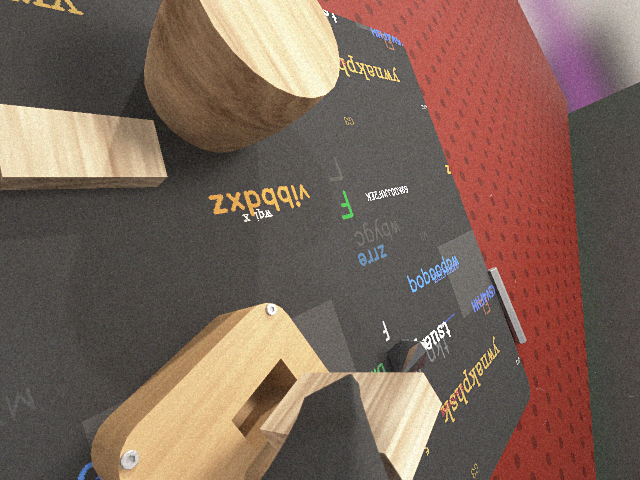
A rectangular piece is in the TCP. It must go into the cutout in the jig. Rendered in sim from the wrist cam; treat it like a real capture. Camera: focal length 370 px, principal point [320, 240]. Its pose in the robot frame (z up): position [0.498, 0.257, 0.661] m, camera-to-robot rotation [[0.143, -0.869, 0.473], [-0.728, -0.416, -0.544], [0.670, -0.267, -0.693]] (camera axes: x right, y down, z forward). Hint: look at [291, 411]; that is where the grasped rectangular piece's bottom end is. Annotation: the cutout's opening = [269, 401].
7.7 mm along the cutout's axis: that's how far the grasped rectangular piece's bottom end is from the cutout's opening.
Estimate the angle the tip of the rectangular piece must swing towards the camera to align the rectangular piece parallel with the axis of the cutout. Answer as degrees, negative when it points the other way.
0
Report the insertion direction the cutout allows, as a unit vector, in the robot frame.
[0.00, 0.00, -1.00]
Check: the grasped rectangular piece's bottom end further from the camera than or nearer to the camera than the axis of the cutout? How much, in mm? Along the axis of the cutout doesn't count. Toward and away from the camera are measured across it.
5 mm further
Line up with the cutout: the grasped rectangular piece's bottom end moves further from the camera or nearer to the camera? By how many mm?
5 mm nearer
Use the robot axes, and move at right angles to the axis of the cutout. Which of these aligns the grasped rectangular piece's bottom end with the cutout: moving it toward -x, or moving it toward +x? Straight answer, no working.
+x
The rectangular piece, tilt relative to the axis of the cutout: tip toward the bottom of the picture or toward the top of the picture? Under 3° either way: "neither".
neither
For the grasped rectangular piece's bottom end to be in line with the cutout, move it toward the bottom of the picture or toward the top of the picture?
Up
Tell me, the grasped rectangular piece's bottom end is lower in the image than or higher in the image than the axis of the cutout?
Lower
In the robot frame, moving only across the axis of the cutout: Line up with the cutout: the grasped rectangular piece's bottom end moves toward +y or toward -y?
+y
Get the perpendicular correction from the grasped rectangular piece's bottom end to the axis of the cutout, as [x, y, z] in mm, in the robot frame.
[2.1, 4.9, 0.0]
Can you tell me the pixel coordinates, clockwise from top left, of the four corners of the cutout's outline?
[280, 358], [301, 386], [256, 451], [231, 420]
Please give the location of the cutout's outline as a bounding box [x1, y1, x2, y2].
[231, 358, 301, 451]
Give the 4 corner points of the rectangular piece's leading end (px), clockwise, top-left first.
[303, 372], [318, 395], [278, 454], [259, 429]
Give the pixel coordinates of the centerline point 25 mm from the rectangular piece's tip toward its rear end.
[340, 416]
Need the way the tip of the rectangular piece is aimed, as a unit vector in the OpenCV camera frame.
[-0.67, 0.25, 0.70]
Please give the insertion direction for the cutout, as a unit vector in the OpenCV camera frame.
[-0.67, 0.27, 0.69]
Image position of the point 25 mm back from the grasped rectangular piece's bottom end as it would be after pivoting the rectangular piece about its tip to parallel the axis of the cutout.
[340, 415]
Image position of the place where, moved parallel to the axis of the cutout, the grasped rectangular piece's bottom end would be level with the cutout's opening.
[278, 410]
